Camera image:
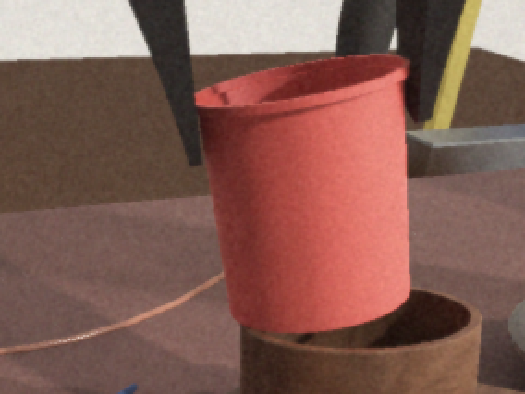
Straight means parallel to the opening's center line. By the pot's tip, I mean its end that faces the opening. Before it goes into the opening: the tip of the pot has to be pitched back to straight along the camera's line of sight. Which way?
Toward the lens
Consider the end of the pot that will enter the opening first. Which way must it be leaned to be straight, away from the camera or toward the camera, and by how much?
Toward the camera, 4°
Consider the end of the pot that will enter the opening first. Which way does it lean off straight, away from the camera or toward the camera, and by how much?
Away from the camera, 4°
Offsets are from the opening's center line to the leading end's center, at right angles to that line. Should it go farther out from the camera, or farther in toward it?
Farther in toward the camera, 4 mm.
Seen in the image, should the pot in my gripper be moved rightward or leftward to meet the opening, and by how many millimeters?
Rightward, 9 mm
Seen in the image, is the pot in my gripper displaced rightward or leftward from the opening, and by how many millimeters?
Leftward, 9 mm
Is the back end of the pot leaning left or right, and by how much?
Left, 6°
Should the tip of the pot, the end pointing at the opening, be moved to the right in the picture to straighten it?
No
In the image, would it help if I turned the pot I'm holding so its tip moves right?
No
